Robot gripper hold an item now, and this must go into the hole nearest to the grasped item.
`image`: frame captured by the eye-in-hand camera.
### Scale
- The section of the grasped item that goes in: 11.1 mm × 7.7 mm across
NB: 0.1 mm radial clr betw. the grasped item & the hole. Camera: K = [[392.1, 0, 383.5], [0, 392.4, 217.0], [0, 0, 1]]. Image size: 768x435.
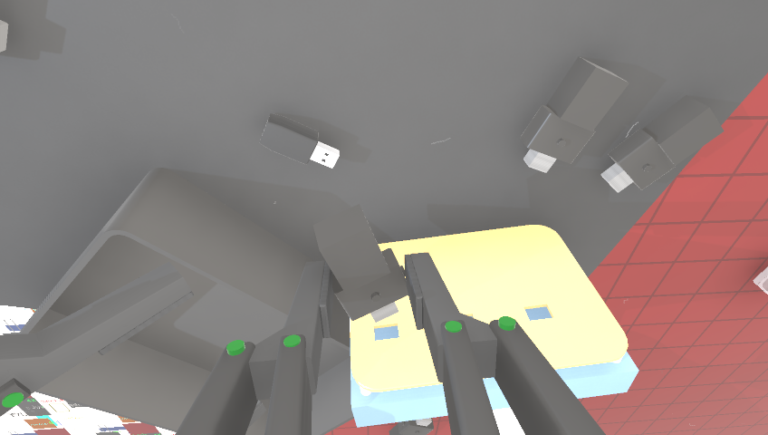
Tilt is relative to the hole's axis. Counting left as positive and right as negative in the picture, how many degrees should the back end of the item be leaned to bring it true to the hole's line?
-13°
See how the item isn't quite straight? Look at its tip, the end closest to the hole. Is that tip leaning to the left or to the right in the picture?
Right
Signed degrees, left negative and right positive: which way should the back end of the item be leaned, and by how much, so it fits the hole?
+13°
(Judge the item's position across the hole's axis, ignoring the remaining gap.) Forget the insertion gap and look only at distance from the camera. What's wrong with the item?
Too close to the camera.
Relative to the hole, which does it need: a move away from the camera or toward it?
away
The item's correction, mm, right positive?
-1 mm
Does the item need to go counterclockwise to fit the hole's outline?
No
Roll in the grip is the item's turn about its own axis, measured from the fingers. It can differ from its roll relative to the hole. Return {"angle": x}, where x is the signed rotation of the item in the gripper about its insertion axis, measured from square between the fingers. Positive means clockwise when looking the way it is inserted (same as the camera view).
{"angle": -12}
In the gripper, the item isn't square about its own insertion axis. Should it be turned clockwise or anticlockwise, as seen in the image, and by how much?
clockwise, 12°
